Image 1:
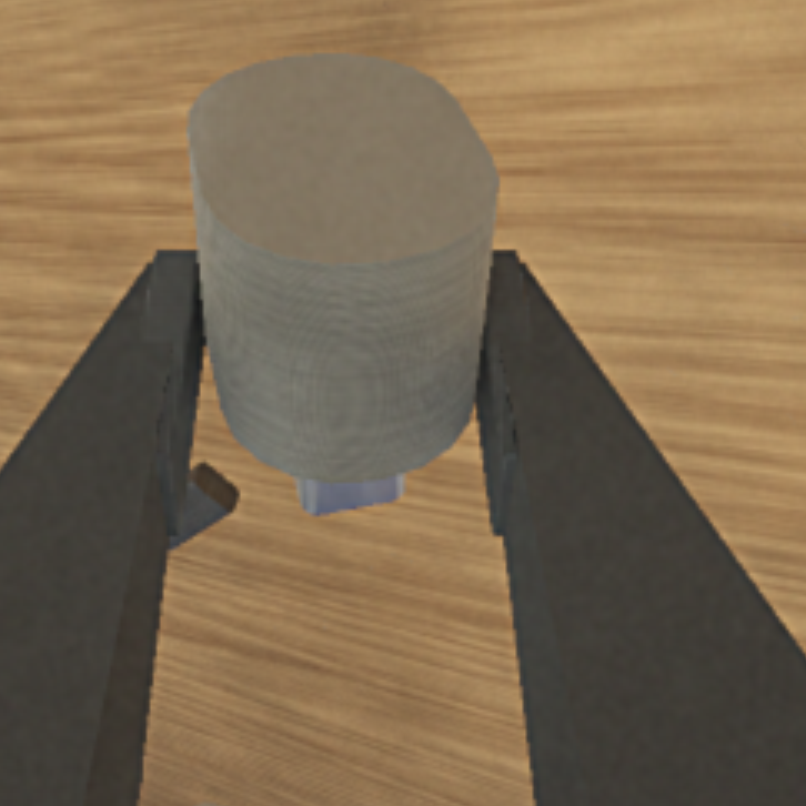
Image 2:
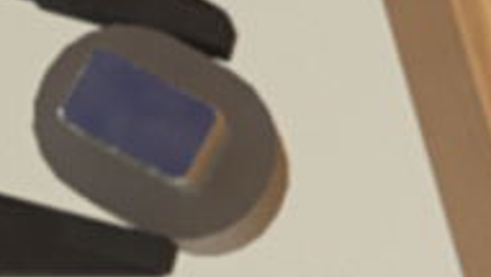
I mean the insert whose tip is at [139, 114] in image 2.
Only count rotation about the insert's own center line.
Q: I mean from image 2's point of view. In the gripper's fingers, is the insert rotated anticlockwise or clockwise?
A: Clockwise

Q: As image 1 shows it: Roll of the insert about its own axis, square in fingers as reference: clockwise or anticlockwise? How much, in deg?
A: Anticlockwise, 13.4 degrees

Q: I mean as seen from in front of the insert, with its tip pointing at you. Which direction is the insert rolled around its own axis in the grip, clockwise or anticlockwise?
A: Clockwise

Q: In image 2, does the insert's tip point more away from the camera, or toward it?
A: Toward
